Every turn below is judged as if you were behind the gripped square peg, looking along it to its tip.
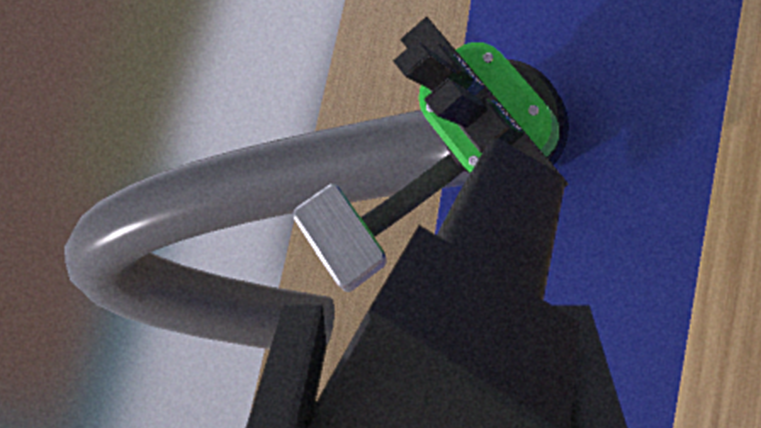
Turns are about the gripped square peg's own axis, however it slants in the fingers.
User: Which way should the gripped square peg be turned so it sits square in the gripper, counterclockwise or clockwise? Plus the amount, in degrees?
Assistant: Counterclockwise, 26°
